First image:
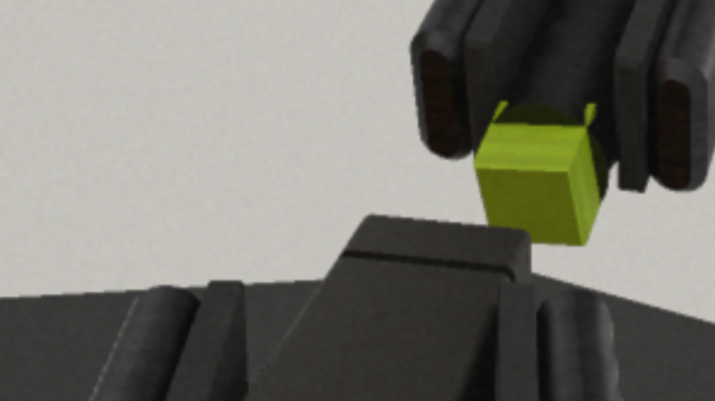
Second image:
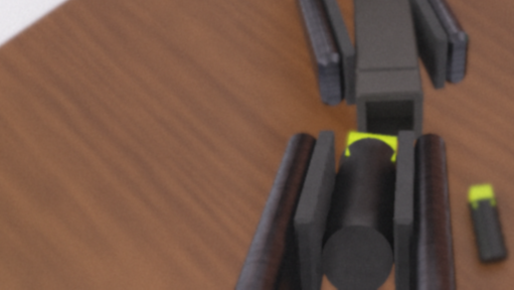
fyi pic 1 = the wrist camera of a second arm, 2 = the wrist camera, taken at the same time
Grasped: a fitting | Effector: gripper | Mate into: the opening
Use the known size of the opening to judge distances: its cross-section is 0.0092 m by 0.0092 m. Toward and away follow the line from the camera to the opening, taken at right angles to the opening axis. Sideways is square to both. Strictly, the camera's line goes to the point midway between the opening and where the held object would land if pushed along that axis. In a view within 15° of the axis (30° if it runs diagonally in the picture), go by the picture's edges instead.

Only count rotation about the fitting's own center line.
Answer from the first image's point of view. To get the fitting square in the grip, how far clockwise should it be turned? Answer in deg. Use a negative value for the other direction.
7

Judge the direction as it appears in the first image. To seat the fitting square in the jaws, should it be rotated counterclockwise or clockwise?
Clockwise

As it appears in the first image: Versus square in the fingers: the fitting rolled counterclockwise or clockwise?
Counterclockwise

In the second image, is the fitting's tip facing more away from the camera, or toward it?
Away
